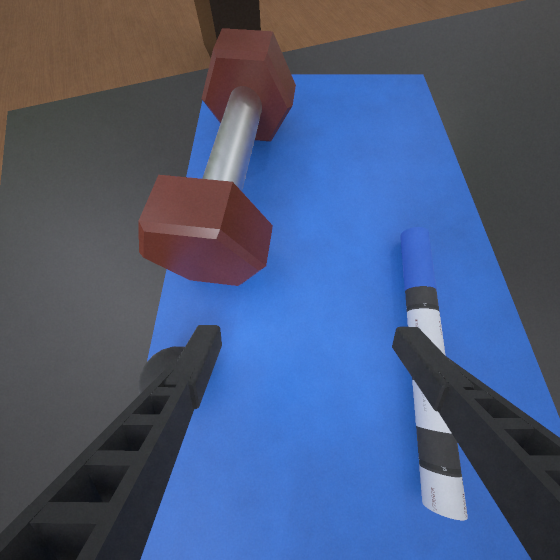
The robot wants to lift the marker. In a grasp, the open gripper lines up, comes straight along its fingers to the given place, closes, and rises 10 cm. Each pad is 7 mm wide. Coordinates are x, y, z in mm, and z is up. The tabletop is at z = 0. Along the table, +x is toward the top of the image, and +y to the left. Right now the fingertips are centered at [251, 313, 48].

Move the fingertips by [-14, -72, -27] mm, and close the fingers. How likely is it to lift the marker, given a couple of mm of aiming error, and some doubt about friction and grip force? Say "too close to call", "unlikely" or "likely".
unlikely

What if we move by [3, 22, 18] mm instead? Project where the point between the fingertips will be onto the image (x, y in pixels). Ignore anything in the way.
[242, 318]

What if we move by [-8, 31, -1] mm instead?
[223, 359]
